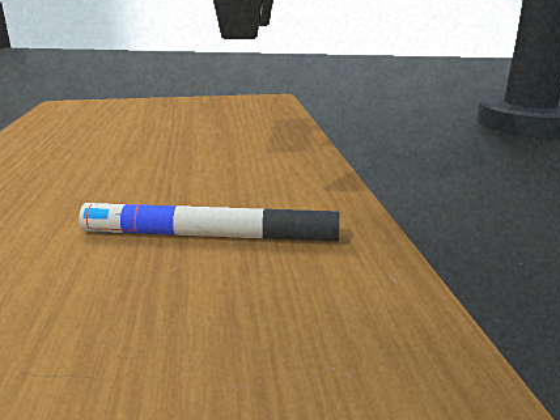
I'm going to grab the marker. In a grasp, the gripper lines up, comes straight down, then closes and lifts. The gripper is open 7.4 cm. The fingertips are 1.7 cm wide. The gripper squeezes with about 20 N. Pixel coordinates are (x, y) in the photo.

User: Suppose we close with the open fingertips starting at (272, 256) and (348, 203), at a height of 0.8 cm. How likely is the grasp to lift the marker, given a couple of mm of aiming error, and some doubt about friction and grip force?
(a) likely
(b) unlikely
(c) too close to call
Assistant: c
